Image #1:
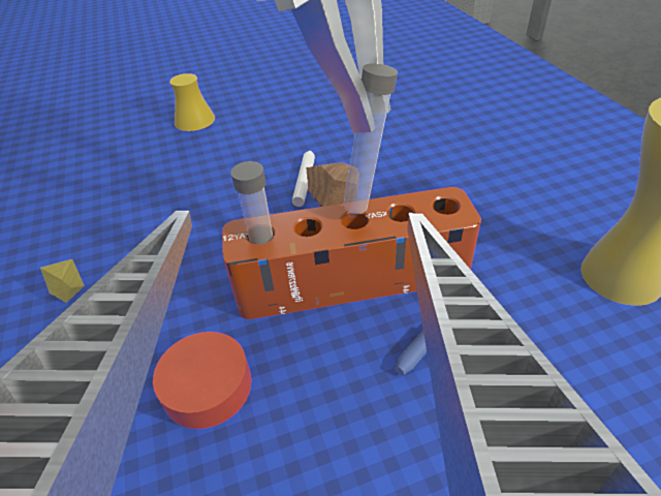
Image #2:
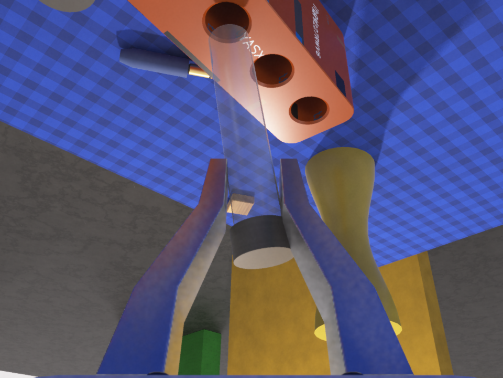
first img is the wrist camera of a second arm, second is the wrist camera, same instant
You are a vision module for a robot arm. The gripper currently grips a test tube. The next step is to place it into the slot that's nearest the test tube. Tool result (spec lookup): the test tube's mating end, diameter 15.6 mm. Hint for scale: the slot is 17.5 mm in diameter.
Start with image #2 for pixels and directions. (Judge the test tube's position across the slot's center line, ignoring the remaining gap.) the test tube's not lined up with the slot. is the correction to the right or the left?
to the left

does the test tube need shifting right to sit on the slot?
no

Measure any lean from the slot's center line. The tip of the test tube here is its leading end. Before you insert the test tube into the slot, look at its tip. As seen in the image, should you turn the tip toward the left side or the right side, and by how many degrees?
The right side, 9.8 degrees

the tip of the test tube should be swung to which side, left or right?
right

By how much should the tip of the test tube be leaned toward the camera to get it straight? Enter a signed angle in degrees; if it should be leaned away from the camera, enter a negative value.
-5.7°
